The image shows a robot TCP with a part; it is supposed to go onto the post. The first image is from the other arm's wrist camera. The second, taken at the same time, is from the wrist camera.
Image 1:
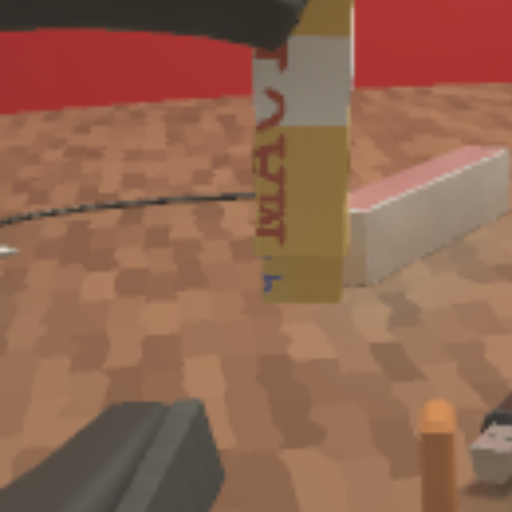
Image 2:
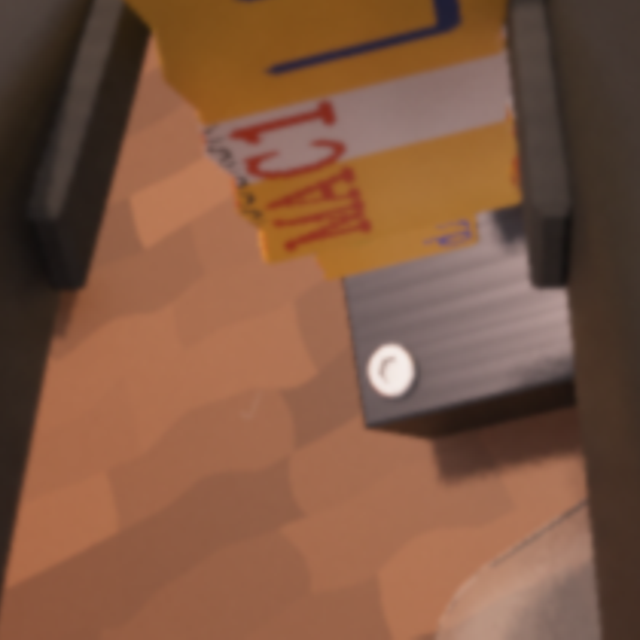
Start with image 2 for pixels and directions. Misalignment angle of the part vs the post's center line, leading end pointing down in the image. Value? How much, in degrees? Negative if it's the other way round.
7
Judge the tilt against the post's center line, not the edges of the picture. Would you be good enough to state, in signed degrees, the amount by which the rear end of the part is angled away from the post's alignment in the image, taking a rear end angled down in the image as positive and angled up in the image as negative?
-7°
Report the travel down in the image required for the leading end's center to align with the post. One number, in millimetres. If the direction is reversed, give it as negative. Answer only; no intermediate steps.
-15.2
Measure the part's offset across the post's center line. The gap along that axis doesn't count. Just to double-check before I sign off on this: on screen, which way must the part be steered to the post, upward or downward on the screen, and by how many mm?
Upward, 15.2 mm
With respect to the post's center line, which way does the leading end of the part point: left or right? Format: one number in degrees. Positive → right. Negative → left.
-18
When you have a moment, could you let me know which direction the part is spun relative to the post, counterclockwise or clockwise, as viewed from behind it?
Counterclockwise
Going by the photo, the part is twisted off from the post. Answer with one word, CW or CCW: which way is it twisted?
CCW
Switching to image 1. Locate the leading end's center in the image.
(303,270)
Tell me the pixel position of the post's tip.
(437,410)
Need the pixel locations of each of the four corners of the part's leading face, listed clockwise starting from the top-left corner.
(267,237), (341,238), (341,305), (262,305)
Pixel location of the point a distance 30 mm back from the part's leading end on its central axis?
(305,38)
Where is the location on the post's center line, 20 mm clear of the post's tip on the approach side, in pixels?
(432,252)
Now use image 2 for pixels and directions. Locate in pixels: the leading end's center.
(391,214)
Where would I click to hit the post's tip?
(433,111)
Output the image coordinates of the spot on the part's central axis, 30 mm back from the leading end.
(347,59)
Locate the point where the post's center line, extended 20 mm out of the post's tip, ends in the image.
(354,51)
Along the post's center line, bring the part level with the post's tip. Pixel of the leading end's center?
(462,252)
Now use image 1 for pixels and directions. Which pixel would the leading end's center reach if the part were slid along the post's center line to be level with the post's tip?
(311,414)
